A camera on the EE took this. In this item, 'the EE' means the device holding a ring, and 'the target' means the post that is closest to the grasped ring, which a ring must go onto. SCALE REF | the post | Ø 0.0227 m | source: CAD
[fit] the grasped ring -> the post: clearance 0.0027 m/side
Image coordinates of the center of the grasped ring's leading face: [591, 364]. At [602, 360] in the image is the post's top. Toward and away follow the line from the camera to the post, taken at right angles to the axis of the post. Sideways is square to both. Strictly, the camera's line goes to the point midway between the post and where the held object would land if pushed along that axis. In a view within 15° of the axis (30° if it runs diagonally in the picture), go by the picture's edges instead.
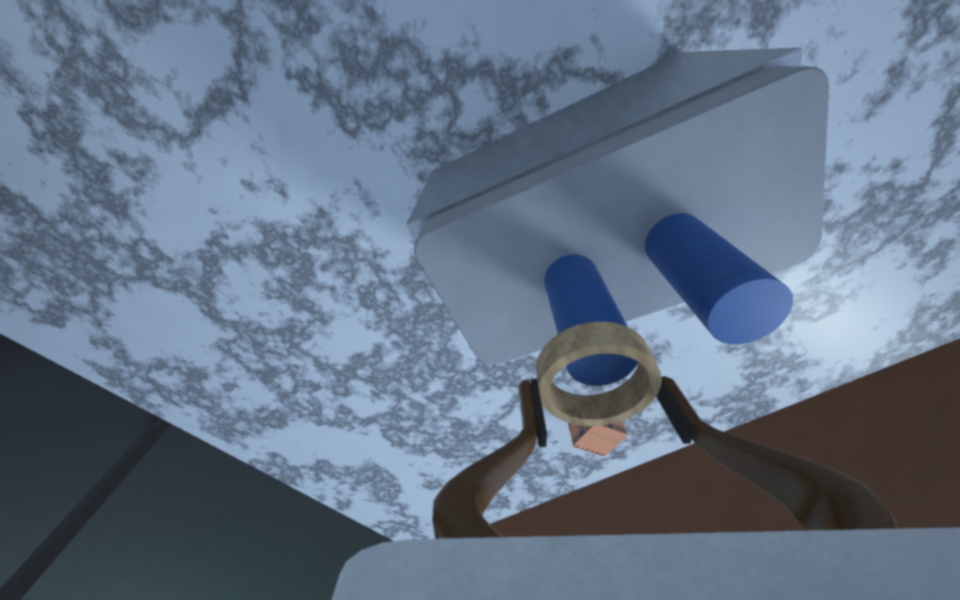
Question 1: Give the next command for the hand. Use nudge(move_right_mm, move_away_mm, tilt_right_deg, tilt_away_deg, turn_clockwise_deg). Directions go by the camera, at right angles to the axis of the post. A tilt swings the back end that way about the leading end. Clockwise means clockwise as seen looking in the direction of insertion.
nudge(3.5, 0.5, 2, -2, 0)
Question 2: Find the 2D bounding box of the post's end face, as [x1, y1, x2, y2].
[565, 331, 640, 386]
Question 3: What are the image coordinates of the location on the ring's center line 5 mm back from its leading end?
[595, 376]
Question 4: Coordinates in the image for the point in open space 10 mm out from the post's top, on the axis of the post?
[612, 384]
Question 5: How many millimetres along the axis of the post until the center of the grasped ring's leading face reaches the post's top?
1.0 mm
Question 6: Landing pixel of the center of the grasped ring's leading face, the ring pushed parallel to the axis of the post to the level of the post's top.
[591, 362]
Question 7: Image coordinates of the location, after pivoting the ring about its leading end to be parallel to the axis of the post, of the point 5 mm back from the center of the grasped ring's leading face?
[596, 376]
